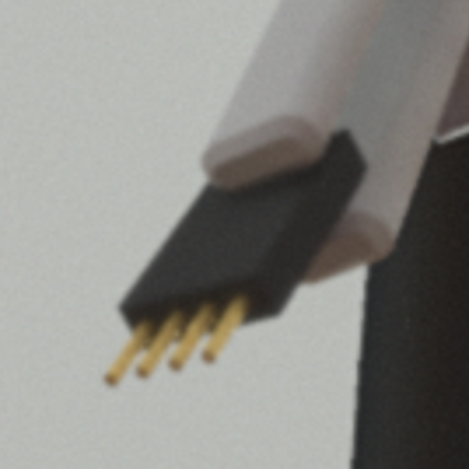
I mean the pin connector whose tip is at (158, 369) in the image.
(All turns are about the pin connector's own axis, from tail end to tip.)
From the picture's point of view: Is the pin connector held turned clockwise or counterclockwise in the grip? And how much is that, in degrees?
5.0° clockwise
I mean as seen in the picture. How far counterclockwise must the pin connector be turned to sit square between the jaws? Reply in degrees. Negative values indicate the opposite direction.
5.0
